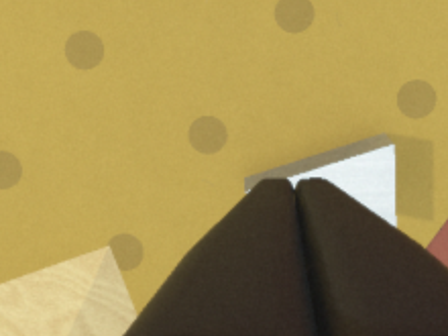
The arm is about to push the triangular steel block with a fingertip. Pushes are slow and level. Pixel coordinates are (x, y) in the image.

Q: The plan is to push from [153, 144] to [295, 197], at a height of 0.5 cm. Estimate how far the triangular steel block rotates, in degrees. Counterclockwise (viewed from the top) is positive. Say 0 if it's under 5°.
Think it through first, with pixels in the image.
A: In the image, it goes mostly right.
The center of mass is at [341, 181].
The push's line passes below the center of mass.
Pushing right, below the center of mass, turns it counterclockwise.
Answer: 28
